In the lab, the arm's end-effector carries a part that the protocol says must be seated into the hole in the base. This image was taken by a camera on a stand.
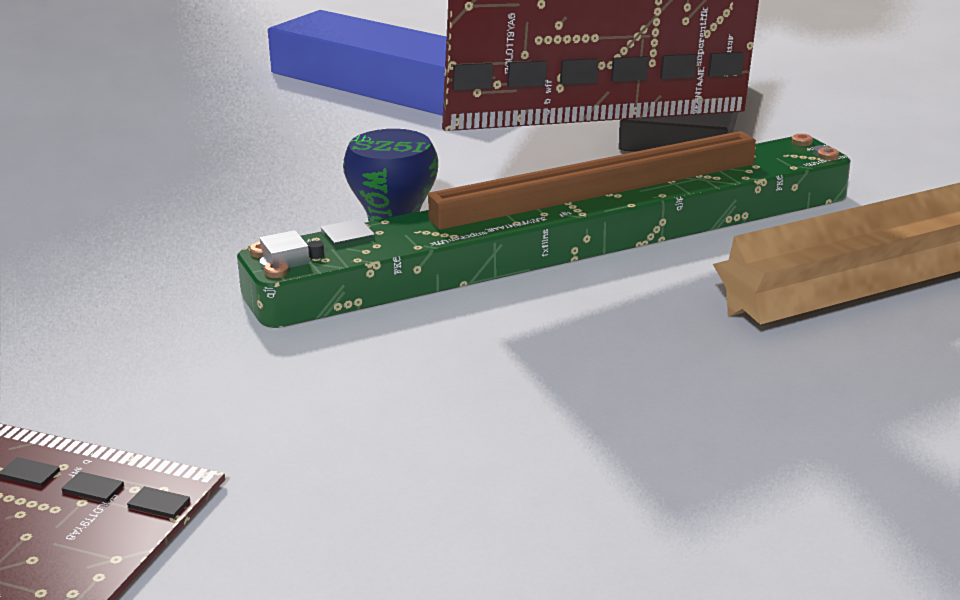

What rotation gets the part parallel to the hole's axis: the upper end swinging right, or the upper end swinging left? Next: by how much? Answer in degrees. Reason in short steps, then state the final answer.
Lower end at [600, 120]
20 mm back along its center line: [608, 38]
If it were straight, that would be at [602, 41]
The difference has a component of 5.3 px right
At about 4.21 px/mm, that's 5.3 / 4.21 = 1.3 mm
Its upper end leans asin(1.3 / 20) = 4° that way, so its lower end points left
Answer: 4° left
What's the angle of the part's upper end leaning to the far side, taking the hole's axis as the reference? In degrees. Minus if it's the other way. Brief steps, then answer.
If it were straight, the part would be seen about 69° from end-on
It's seen about 76° from end-on
Its upper end leans 76 - 69 = 7° to the far side, so its lower end points to the near side
Answer: 7
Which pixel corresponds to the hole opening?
[598, 164]
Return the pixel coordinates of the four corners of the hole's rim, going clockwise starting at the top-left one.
[444, 192], [735, 135], [740, 138], [448, 196]
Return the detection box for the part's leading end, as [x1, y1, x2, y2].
[449, 110, 738, 131]
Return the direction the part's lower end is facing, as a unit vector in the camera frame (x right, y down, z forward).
[-0.06, 0.93, 0.37]
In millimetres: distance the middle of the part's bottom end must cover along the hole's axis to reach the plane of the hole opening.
11.5 mm
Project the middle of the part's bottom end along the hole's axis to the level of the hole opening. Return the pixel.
[599, 164]
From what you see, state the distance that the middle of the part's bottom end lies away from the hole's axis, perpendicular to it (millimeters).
0.4
